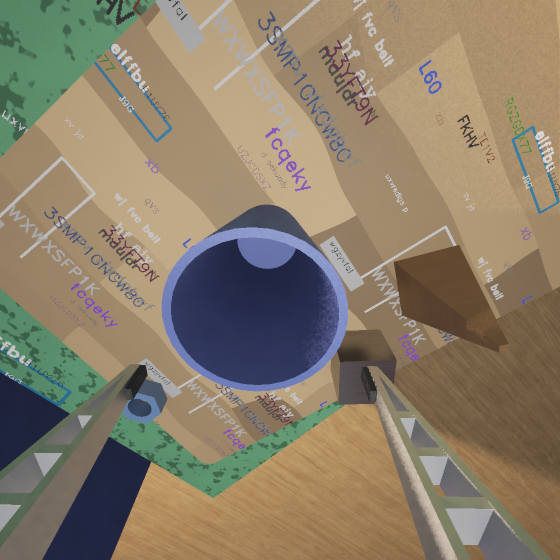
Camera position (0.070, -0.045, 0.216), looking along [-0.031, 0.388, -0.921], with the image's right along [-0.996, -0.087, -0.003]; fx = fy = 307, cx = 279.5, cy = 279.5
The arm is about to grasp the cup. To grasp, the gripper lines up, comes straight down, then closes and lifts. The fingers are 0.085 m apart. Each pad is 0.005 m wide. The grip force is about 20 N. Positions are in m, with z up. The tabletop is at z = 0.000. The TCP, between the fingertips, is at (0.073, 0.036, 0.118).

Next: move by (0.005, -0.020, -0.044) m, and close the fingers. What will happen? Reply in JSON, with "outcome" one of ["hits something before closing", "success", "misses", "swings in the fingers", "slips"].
{"outcome": "success"}

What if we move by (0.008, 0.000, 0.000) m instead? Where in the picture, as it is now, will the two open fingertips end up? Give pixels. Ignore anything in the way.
(126, 368) and (340, 369)

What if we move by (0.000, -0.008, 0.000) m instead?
(145, 352) and (364, 354)

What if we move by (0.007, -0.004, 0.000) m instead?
(128, 360) and (344, 362)

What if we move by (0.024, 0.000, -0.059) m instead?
(147, 298) and (295, 299)

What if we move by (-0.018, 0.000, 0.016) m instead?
(181, 403) and (423, 405)

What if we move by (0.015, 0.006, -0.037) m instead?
(147, 329) and (313, 330)

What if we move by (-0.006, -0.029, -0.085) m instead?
(208, 240) and (346, 242)
